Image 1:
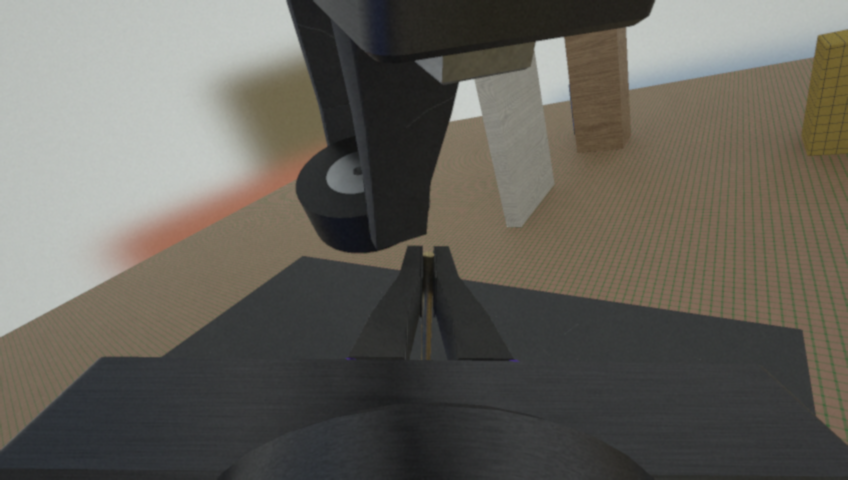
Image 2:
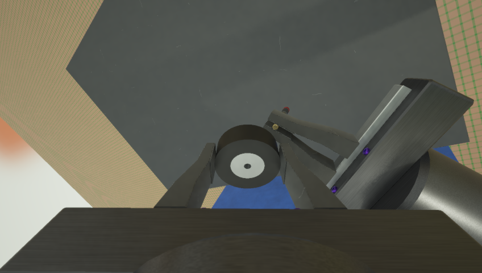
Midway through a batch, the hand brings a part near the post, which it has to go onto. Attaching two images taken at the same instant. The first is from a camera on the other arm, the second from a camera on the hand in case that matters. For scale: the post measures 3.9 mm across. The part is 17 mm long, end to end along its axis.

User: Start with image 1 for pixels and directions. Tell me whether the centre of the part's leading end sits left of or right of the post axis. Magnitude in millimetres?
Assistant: 19.8 mm left
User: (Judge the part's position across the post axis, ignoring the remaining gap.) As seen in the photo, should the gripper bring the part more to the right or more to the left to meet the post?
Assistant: It should bring it more to the right.
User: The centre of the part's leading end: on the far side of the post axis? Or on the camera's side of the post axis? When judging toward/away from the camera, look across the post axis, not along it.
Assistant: Far side
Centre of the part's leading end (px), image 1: (372, 209)
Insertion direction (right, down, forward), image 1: [-0.02, 0.90, 0.44]
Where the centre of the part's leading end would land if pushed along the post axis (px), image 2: (251, 143)
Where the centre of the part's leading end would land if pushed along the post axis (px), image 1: (373, 241)
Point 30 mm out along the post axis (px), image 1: (430, 170)
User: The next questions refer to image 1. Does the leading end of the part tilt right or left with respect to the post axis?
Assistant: Right
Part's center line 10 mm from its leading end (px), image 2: (247, 158)
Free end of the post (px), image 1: (428, 253)
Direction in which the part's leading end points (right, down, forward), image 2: [0.01, -0.57, 0.82]
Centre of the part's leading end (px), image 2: (247, 149)
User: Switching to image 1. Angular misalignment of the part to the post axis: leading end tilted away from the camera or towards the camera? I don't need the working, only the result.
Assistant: Away
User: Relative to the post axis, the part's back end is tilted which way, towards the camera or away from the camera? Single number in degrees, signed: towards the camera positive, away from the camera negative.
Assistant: +22
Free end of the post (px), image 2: (275, 127)
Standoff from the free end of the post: 13.1 mm
